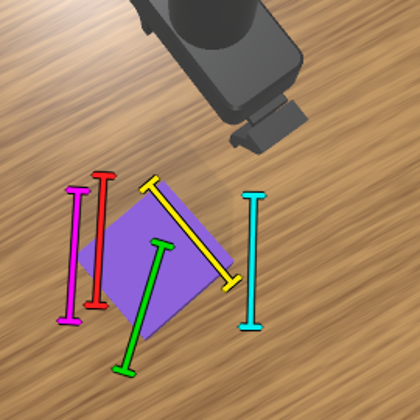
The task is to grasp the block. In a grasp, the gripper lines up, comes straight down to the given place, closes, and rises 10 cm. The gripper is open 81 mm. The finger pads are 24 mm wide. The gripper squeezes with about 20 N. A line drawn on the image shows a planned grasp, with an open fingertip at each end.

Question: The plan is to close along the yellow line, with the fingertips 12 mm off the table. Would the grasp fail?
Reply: No
